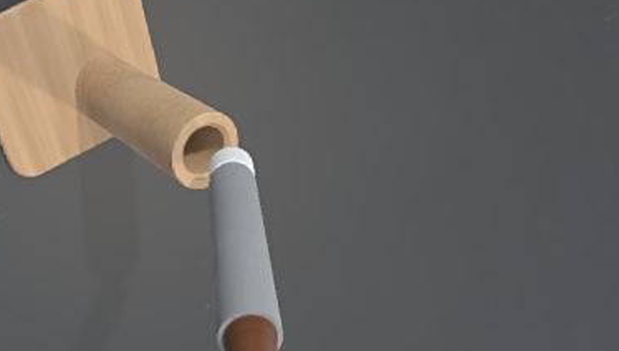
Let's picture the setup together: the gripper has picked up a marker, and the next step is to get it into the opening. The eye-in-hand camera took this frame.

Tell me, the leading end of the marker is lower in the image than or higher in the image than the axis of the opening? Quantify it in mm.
0 mm
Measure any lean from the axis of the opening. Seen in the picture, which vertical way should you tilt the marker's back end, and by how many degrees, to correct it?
Up, 17°
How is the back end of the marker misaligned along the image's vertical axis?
Tilted down
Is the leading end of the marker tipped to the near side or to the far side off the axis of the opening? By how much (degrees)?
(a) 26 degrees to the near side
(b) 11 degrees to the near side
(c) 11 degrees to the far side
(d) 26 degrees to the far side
d
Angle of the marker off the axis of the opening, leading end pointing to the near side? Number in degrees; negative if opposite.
-26
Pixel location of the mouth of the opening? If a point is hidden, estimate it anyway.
[206, 152]
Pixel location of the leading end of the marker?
[230, 167]
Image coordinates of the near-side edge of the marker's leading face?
[216, 155]
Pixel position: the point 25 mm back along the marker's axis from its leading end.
[235, 211]
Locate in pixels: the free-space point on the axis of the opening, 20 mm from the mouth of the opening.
[250, 179]
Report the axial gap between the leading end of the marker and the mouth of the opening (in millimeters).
11 mm
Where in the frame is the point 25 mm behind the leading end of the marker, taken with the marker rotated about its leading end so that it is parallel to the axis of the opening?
[291, 205]
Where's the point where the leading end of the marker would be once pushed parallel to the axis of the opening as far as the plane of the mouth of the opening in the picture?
[206, 152]
